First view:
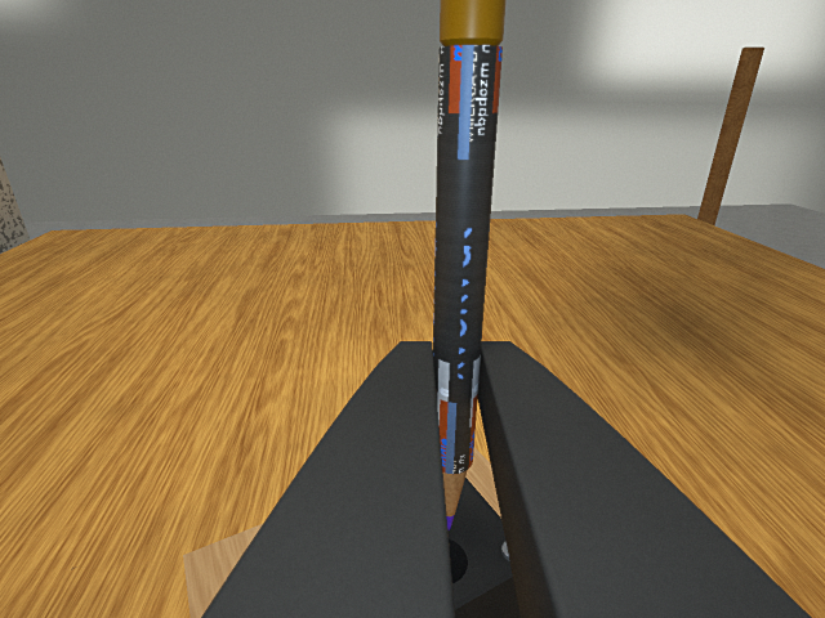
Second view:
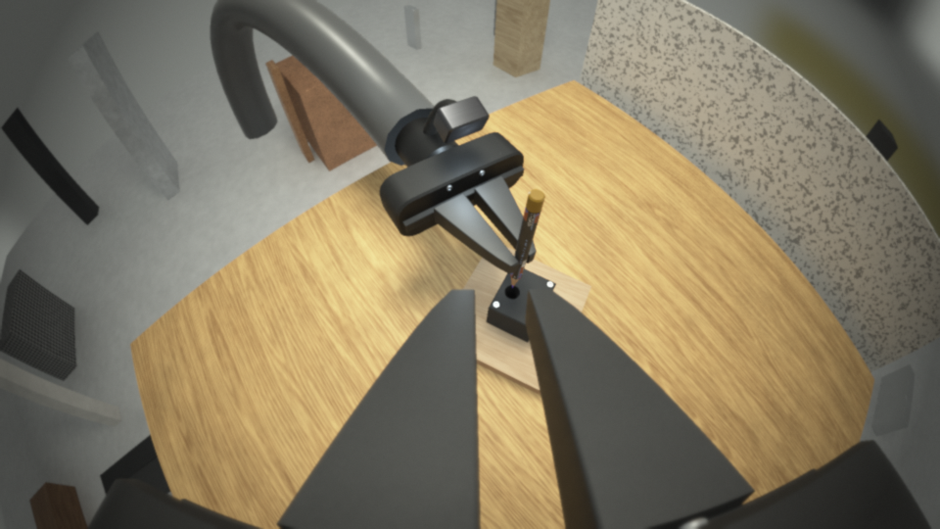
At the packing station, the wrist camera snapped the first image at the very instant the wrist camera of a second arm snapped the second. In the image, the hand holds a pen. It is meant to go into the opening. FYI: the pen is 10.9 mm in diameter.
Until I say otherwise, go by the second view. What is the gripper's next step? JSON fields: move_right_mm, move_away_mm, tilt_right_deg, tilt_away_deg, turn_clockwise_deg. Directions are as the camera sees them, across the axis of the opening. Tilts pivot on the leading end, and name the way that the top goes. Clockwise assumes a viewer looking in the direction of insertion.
{"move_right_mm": 1.1, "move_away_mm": 1.2, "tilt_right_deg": 0, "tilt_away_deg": 0, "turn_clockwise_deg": 0}

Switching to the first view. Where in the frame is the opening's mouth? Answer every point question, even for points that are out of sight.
[441, 560]

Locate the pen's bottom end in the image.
[448, 528]

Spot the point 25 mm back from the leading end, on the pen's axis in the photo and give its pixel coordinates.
[451, 459]

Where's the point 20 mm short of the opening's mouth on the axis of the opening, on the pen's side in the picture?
[443, 511]

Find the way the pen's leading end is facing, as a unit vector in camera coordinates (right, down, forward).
[0.00, 0.90, 0.43]

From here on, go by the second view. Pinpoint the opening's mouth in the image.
[512, 292]

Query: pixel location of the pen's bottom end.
[512, 286]

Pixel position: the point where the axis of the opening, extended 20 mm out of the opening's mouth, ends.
[514, 283]

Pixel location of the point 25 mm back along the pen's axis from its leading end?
[516, 274]

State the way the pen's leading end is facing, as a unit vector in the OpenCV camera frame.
[-0.01, 0.49, 0.87]

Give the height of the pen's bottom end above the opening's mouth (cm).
1.35 cm

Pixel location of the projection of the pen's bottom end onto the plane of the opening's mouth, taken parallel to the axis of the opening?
[510, 292]

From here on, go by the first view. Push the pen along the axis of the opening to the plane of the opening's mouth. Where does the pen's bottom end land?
[447, 560]
